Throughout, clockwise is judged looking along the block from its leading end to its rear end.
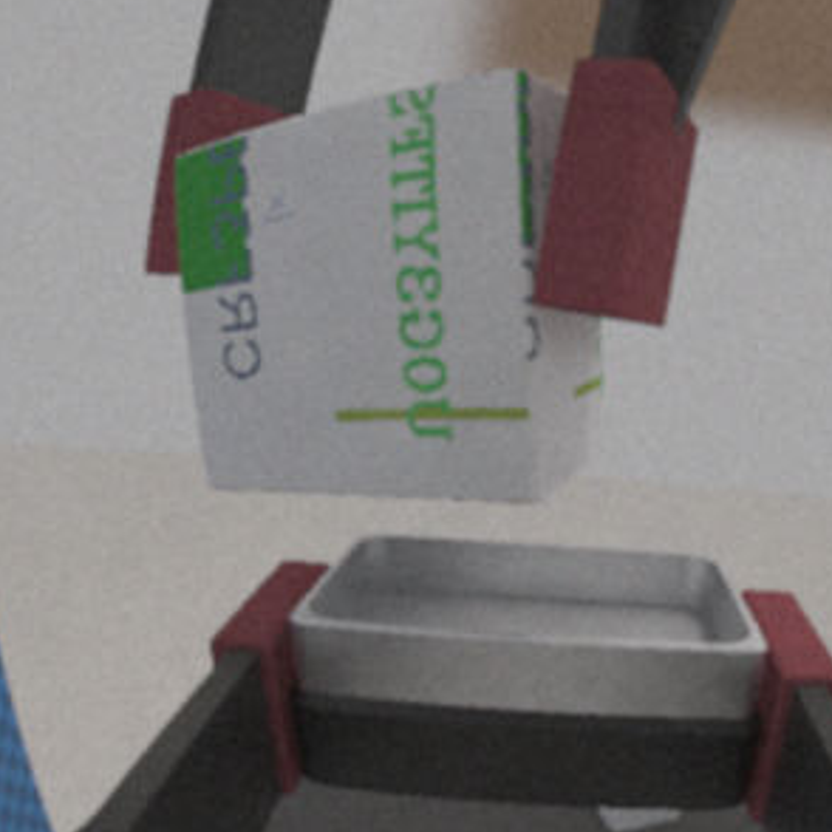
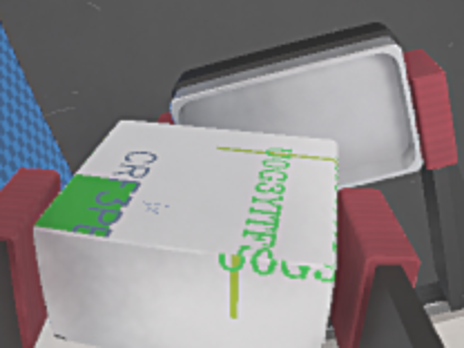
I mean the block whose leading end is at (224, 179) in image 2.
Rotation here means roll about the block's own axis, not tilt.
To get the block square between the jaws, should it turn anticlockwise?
yes
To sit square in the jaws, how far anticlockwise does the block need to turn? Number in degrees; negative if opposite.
+2
